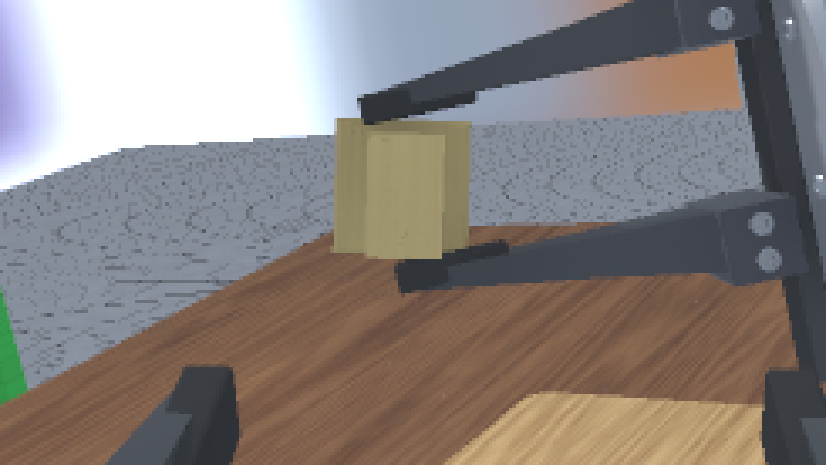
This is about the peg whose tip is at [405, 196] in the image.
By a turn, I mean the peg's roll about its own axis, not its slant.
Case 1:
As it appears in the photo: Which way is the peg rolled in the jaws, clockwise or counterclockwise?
clockwise
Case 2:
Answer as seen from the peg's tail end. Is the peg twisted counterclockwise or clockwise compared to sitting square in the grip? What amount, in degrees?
counterclockwise, 14 degrees
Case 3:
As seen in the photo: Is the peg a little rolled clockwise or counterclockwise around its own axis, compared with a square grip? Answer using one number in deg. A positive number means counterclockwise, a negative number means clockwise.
-14
